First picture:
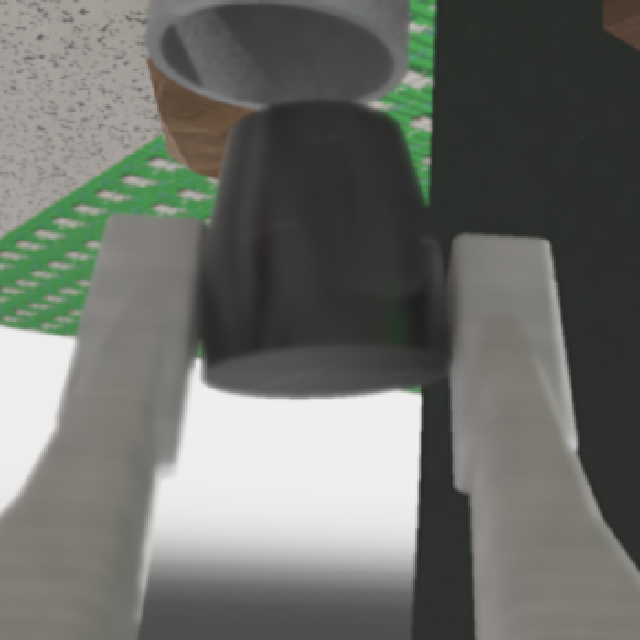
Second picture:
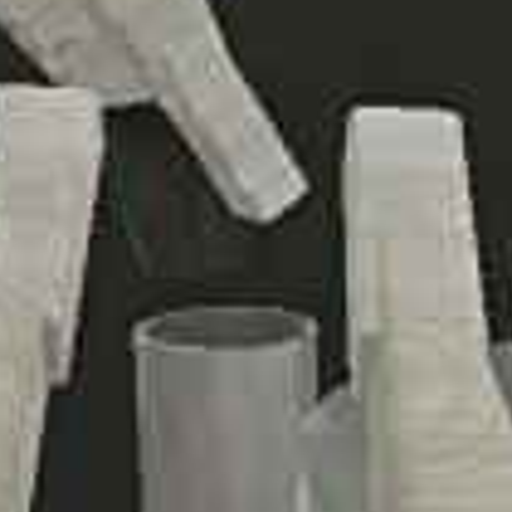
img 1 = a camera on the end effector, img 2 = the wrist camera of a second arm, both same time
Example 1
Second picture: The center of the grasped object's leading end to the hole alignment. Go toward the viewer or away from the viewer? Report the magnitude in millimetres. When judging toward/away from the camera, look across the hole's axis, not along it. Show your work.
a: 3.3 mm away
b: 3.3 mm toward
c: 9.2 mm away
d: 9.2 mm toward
The second picture: leading end at [202, 266], hole at [225, 327]
The first picture: leading end at [316, 138], hole at [278, 60]
Let g be the gap along the axis, d the offset away from the second picture's camera, and s the offset to the right in the second picture
s ≈ -3.4 mm
In the second picture it looks 9.7 mm out along the axis: 0.97 g + 0.23 d = 9.7
In the first picture it looks 4.4 mm across the axis (right is positive): 0.92 d - 0.4 s = 4.4
Solving: g = 9.2 mm, d = 3.3 mm
Answer: b
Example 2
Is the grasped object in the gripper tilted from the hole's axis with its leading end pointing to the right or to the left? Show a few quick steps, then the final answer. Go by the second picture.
Leading end at [202, 266]
10 mm back along its center line: [195, 202]
If it were straight, that would be at [200, 202]
The difference has a component of 4.9 px to the left
At about 6.46 px/mm, that's 4.9 / 6.46 = 0.8 mm
Its tail end leans asin(0.8 / 10) = 5° that way, so its leading end points to the right
Answer: right
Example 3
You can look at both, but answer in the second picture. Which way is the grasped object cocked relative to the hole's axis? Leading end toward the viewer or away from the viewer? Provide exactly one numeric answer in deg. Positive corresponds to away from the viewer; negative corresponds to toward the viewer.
-4
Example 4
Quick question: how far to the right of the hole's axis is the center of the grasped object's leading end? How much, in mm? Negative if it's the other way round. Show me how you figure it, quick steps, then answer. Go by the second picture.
Leading end at [202, 266], hole at [225, 327]
Gap along the axis ≈ 9.2 mm
Pushed straight in, it lands at [204, 322]
Its miss has a component of 21.6 px to the left
Scale that way ≈ 6.37 px/mm
Offset = 21.6 / 6.37 = 3.4 mm
Answer: -3.4
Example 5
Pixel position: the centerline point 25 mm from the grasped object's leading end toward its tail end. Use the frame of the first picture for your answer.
[328, 366]
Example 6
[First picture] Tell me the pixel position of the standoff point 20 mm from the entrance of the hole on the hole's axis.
[268, 238]
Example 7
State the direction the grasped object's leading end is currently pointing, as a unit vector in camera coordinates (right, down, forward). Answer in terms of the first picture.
[-0.07, -0.98, 0.17]
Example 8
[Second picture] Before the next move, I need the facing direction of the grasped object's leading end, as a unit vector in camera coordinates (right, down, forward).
[0.09, 0.98, 0.16]
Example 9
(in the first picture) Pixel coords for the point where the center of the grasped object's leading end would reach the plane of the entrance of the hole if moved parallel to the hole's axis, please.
[320, 57]
